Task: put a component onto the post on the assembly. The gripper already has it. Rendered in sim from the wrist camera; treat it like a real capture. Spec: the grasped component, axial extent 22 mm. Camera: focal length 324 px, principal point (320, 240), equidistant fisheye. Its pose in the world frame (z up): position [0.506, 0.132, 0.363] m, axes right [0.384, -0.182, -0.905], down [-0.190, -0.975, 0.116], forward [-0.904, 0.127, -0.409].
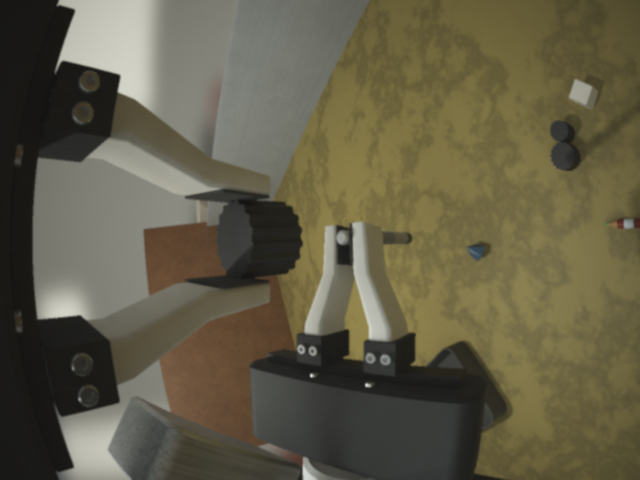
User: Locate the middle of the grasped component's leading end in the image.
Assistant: (279, 238)

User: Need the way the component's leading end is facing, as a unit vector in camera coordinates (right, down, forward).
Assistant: [0.73, -0.03, 0.68]

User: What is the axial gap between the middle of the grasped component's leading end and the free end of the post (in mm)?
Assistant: 46.6 mm

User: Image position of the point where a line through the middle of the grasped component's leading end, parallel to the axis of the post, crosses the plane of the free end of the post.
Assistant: (339, 238)

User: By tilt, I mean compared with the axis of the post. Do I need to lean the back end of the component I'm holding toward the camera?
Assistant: Yes.

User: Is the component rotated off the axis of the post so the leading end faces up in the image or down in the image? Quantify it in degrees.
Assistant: up, 2°

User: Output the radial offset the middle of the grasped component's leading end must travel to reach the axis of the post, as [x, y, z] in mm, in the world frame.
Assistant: [1.1, 0.3, -0.7]

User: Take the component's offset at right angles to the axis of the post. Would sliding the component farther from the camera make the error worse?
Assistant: Yes

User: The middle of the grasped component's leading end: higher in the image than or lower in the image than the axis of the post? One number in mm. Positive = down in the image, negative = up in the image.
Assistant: +0.6
